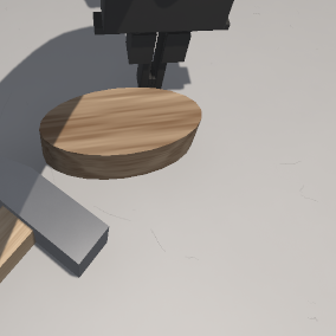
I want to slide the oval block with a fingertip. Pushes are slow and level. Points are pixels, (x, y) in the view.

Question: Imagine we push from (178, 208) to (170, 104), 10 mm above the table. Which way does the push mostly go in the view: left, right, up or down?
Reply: up

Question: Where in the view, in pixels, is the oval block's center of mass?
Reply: (119, 133)

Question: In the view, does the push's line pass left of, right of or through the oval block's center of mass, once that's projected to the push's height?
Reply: Right of it

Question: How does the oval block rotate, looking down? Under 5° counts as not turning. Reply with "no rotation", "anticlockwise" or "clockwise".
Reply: anticlockwise
